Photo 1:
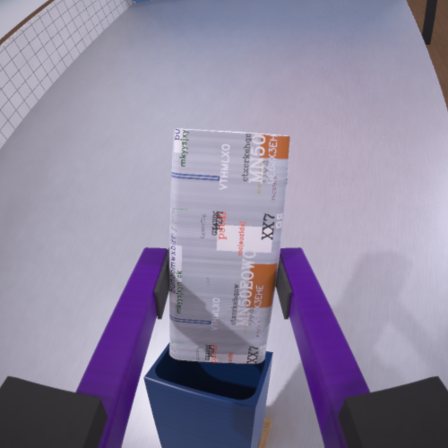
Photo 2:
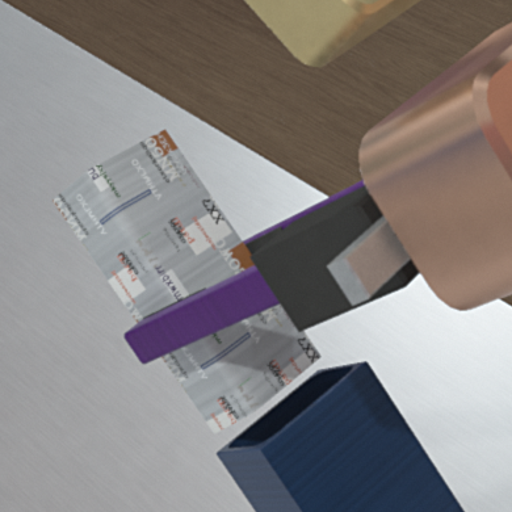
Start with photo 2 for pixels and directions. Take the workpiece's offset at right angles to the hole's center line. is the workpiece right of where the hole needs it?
no
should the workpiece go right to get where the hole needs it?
yes
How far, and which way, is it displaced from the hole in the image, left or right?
3.3 mm left
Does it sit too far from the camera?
Yes.
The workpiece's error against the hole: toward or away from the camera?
Away
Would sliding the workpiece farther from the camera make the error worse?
Yes
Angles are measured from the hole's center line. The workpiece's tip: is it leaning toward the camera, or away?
toward
